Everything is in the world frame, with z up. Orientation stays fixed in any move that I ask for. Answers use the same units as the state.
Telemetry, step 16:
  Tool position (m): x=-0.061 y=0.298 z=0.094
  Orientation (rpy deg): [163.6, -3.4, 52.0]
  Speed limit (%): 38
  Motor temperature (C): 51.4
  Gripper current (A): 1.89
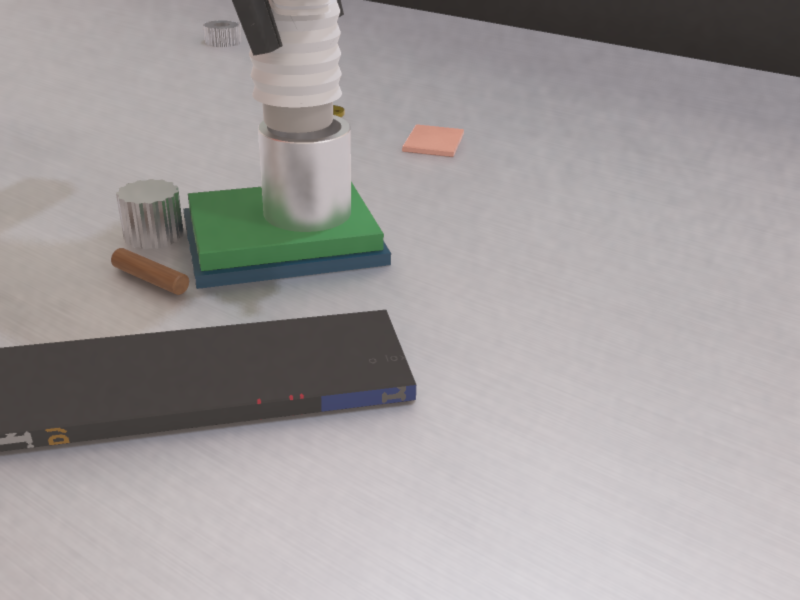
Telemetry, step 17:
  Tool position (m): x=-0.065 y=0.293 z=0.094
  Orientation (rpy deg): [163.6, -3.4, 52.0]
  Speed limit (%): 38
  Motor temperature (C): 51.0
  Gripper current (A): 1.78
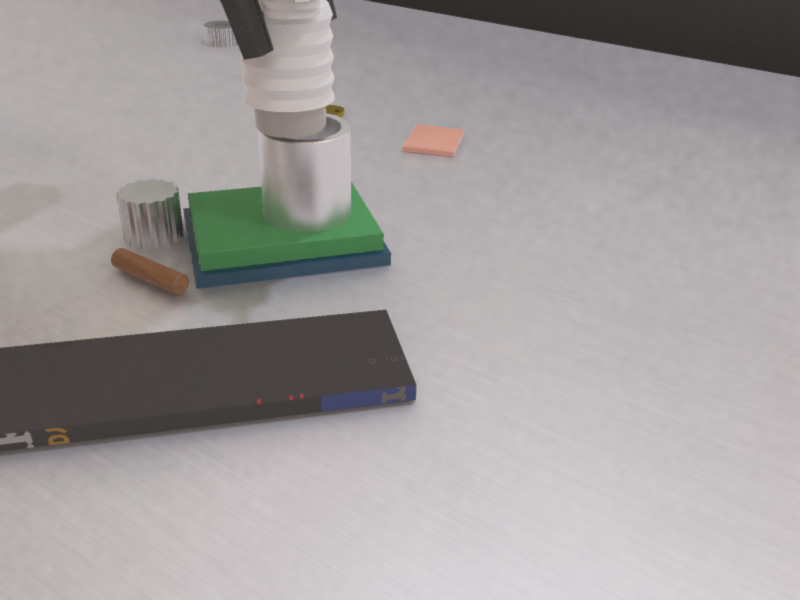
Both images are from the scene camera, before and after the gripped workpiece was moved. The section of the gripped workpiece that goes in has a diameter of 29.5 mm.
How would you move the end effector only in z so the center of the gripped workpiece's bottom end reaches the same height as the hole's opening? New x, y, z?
x=-0.065 y=0.293 z=0.092

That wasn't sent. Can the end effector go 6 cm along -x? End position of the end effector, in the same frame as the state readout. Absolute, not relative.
x=-0.125 y=0.293 z=0.094

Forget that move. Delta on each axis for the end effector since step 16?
x=-0.004 y=-0.005 z=0.000
